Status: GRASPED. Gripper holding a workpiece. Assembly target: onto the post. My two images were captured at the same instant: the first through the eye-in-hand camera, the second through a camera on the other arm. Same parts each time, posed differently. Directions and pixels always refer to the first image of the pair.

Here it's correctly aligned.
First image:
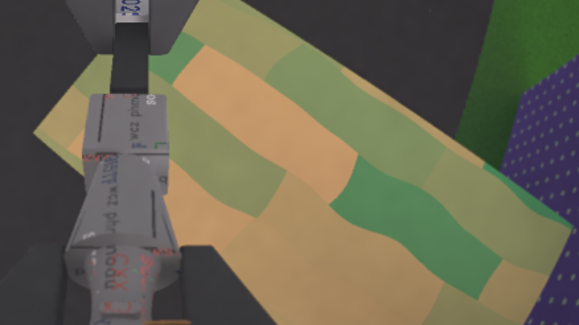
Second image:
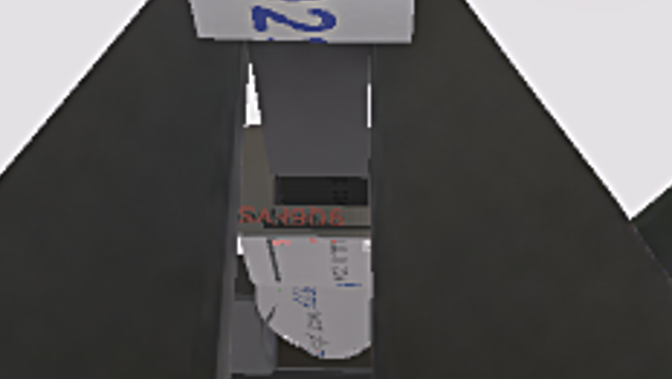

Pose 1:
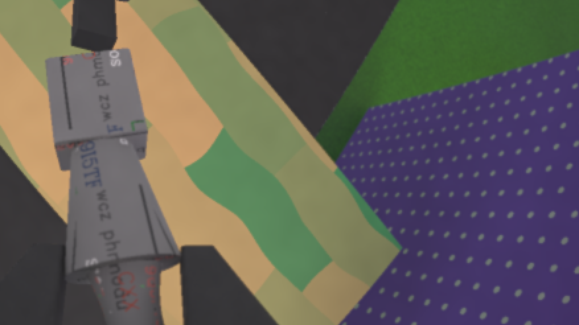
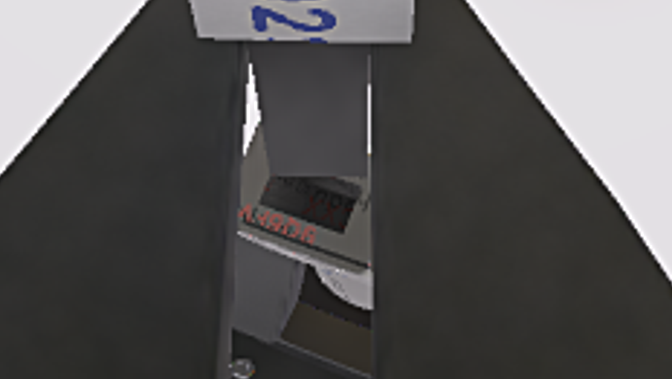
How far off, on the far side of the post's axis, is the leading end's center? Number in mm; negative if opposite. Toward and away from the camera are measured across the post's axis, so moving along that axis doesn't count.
-1.3
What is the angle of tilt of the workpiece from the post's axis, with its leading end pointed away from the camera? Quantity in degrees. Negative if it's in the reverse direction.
-13
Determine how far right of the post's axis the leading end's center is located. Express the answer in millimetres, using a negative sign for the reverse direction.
-1.4
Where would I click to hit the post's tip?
[93, 42]
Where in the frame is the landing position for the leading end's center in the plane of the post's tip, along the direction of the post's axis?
[89, 38]

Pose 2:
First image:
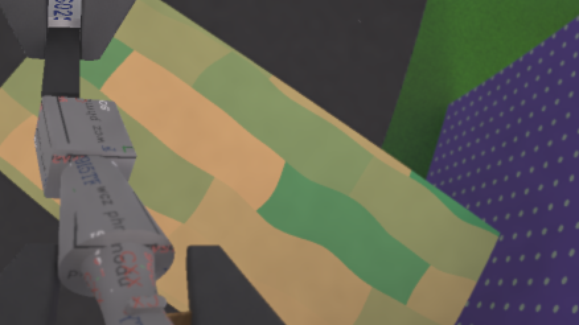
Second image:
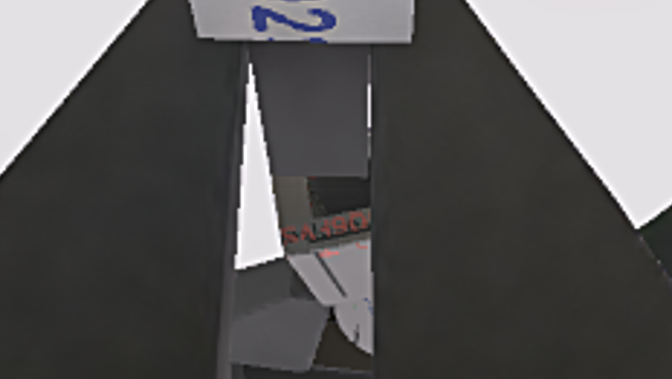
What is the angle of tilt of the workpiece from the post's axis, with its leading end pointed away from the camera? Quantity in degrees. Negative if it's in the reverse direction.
+1
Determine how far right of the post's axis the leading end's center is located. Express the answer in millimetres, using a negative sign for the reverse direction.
+4.3
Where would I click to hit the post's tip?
[60, 101]
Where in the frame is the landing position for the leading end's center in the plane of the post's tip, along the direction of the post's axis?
[74, 100]

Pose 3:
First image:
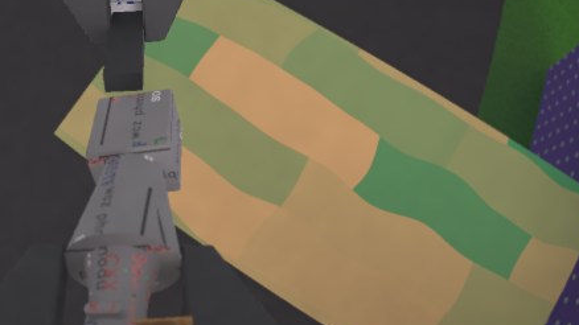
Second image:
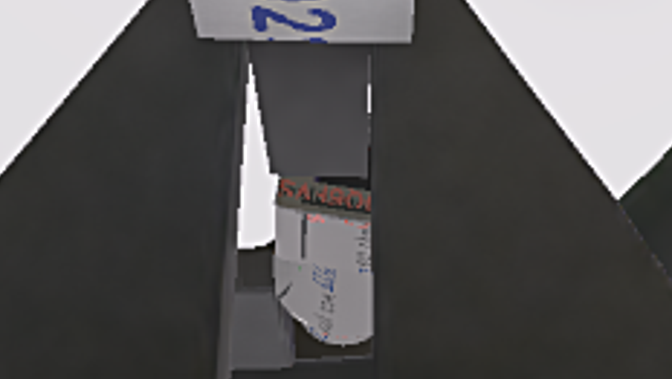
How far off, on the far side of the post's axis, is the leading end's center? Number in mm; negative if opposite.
+2.6
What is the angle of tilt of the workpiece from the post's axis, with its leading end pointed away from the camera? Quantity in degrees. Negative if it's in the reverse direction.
-1
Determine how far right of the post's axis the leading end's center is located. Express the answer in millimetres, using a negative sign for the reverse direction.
+6.0
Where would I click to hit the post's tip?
[122, 82]
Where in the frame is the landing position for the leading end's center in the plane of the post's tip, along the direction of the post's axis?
[141, 90]
